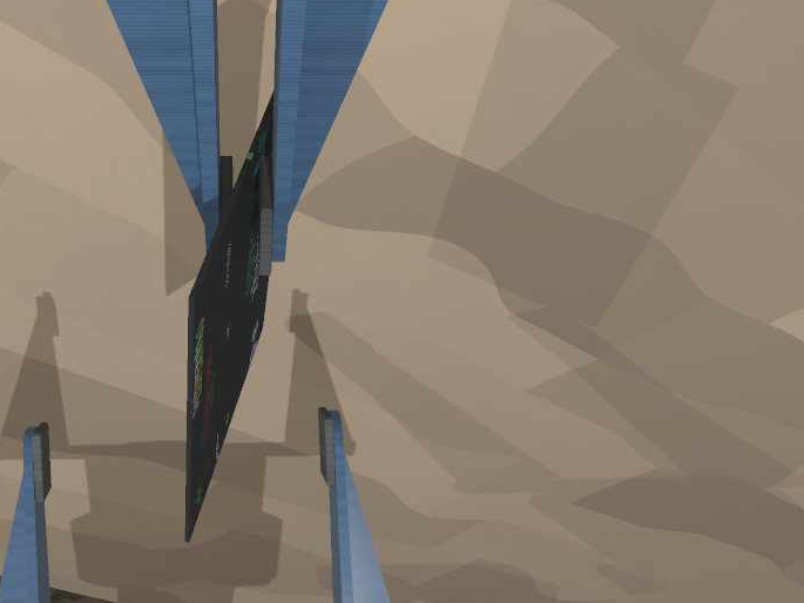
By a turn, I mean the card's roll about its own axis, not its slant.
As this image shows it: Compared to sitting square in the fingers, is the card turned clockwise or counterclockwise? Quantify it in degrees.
16.8° clockwise
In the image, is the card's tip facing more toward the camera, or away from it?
away
